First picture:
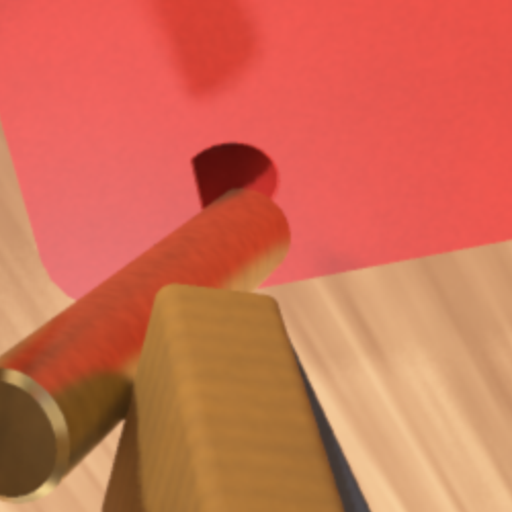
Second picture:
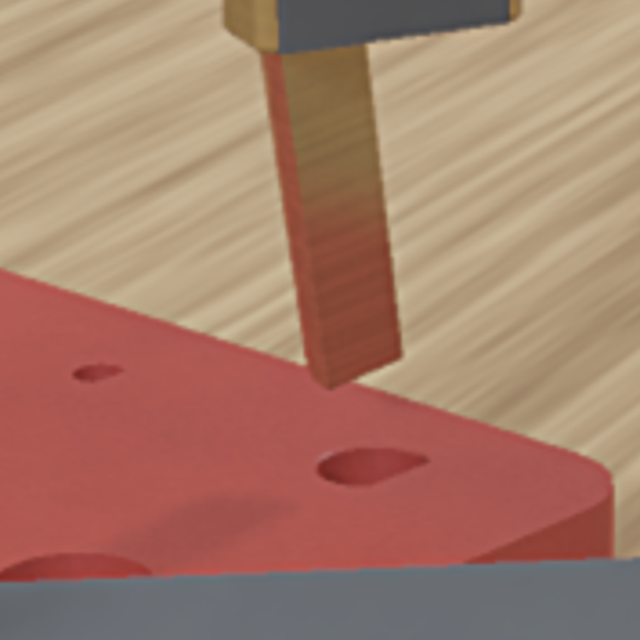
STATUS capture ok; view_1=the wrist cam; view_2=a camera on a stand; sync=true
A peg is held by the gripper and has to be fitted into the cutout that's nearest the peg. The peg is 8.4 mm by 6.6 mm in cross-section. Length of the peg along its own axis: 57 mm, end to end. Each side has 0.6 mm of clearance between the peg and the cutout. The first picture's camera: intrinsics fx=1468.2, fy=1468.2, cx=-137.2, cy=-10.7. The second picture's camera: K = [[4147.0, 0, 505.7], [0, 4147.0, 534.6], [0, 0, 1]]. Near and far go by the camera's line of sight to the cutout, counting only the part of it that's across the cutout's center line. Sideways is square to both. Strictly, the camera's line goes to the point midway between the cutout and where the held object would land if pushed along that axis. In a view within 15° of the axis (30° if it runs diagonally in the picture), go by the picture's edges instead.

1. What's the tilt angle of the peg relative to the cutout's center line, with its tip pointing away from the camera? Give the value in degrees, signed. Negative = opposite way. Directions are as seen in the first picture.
+29
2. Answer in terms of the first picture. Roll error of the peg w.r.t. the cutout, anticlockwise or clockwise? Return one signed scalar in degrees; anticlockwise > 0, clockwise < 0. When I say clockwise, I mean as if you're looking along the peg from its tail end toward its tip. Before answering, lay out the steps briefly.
Across its tip, its midline runs from [219, 222] to [275, 241]
Matched to the cutout, that would run from [219, 232] to [275, 230]
So it's rolled about 22° clockwise
Answer: -22
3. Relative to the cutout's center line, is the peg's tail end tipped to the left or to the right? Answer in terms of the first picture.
left
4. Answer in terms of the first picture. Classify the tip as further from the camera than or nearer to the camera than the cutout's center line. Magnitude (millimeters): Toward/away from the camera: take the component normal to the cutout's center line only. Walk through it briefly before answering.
The first picture: tip at [247, 231], cutout at [229, 184]
The second picture: tip at [355, 358], cutout at [371, 465]
Let g be the gap along the axis, d the offset away from the first picture's camera, and s the offset to the right in the first picture
s ≈ 0.3 mm
In the first picture it looks 4.7 mm out along the axis: 0.59 g + 0.81 d = 4.7
In the second picture it looks 9.0 mm out along the axis: 0.93 g + 0.28 d + 0.24 s = 9.0
Solving: g = 10.1 mm, d = -1.5 mm
Answer: nearer, 1.5 mm
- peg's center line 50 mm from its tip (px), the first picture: [44, 402]
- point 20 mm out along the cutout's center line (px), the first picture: [268, 313]
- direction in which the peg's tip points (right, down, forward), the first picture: [0.49, -0.08, 0.87]
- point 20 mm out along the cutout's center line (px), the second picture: [366, 242]
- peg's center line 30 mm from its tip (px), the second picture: [324, 132]
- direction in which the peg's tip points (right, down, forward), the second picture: [0.05, 0.55, 0.83]
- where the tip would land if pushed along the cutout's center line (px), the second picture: [357, 469]
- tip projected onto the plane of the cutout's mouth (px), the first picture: [228, 171]
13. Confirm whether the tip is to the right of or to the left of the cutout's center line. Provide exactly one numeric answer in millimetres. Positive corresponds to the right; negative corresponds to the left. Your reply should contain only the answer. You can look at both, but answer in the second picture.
-1.2
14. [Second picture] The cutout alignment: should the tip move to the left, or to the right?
right
